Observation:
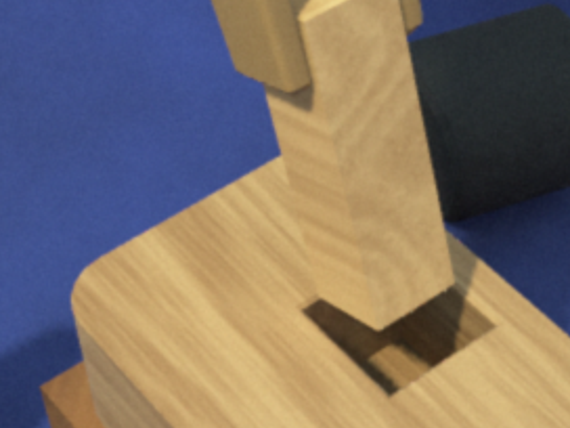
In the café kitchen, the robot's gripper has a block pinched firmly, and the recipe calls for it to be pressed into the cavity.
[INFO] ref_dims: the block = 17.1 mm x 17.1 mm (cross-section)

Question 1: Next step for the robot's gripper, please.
Tilt the block's upper end 12.4 degrees right and 15.5 degrees toward the camera, pivoting on its tip. Shift the block 2.5 mm toward the camera. Then slide it straight in.
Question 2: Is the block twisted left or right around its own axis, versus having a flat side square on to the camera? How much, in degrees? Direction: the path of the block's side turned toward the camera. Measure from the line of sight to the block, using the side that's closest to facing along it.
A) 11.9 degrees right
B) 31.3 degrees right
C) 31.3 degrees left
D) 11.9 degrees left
B
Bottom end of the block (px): (386, 292)
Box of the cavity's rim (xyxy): [301, 242, 496, 393]
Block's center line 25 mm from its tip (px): (358, 168)
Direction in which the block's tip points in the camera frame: [0.21, 0.79, 0.58]
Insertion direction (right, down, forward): [0.01, 0.61, 0.79]
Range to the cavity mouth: 26.4 cm
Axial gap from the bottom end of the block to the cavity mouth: 2.9 mm
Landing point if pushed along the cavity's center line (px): (386, 303)
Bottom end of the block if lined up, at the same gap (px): (399, 304)
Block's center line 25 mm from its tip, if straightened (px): (389, 191)
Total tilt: 19.8 degrees
